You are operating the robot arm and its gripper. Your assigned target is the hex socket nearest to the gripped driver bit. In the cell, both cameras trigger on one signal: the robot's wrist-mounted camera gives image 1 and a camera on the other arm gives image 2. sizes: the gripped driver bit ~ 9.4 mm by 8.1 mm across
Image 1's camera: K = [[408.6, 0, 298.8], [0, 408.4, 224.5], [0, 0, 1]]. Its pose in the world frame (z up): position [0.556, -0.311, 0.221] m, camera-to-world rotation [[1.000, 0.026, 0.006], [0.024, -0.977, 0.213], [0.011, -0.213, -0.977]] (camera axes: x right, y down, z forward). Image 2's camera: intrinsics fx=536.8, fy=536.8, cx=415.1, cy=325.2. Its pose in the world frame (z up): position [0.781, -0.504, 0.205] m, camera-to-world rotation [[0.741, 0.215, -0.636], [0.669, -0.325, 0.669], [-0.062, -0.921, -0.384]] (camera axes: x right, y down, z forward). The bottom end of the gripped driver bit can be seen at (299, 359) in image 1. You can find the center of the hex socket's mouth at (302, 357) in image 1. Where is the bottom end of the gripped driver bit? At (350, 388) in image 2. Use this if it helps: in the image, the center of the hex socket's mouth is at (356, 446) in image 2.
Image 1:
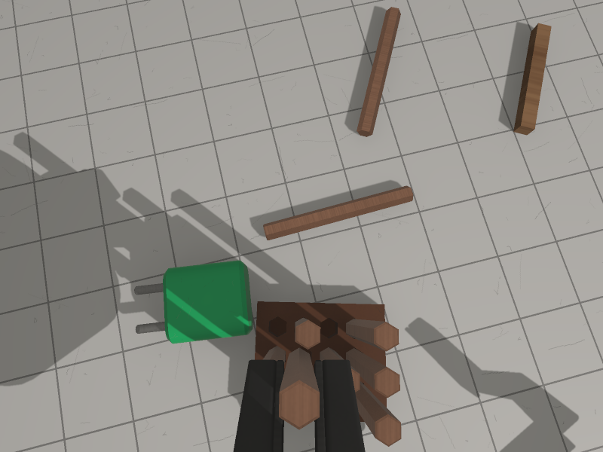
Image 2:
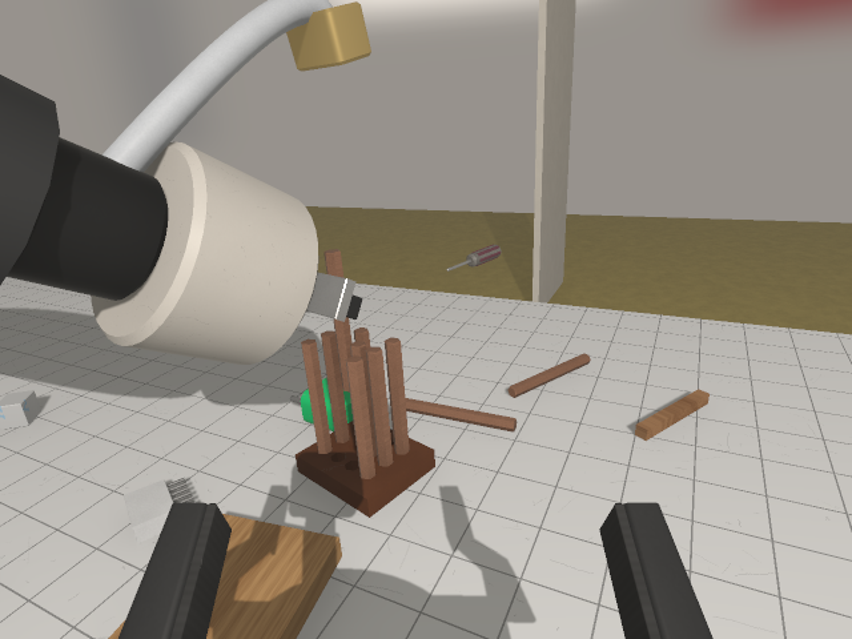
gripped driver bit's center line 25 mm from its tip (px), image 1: (299, 367)
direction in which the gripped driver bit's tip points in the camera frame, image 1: [0.00, 0.21, 0.98]
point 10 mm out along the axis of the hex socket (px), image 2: (354, 432)
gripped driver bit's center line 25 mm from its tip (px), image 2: (345, 350)
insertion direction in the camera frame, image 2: [0.06, 0.92, 0.38]
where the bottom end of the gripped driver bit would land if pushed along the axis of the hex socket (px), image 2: (357, 442)
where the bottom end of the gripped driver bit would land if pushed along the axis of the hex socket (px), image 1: (298, 351)
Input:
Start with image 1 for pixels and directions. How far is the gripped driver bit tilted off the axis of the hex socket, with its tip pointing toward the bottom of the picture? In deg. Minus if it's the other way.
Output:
0.0
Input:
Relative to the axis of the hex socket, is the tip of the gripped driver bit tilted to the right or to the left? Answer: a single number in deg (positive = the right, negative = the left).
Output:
+0.6
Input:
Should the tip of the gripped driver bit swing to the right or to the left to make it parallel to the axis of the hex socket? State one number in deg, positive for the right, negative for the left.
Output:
-0.6
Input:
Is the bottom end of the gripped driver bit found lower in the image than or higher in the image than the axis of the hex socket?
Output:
higher
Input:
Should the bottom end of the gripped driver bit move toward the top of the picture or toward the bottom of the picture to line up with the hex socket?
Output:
down
